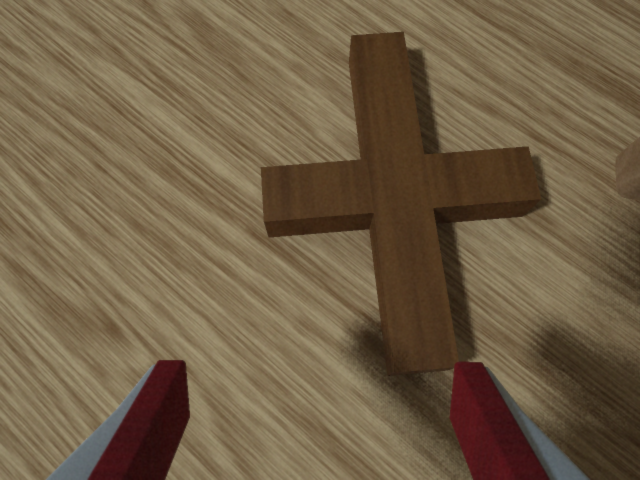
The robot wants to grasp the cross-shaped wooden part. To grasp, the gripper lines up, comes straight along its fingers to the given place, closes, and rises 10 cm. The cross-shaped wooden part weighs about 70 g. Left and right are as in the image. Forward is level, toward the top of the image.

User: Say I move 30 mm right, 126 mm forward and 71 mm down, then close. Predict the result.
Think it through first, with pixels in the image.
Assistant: Open fingertips: [317, 101] and [457, 102]
Their height above the table: 14 mm
Way in: clear.
The fingers overlap it by 13 mm from their tips.
Width at the pads: 25 mm
Once gripped, the pads press on it head-on.
Weight: about 70 g
Center of mass: [396, 192]
The pads can hold that.
Answer: It's held firmly, and lifts cleanly.
